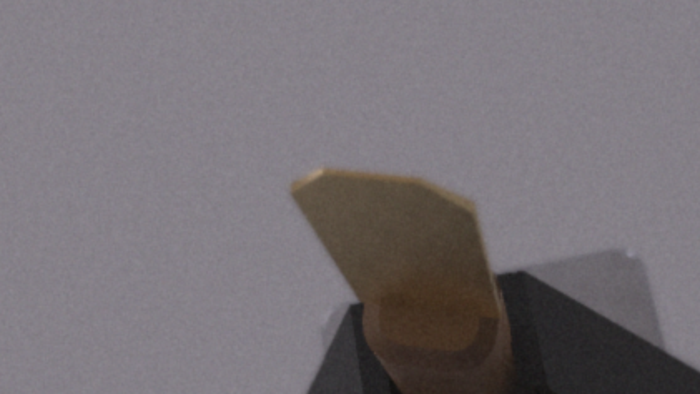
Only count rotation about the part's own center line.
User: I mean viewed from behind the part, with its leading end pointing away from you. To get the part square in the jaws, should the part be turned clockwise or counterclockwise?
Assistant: clockwise
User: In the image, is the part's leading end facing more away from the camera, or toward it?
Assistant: toward
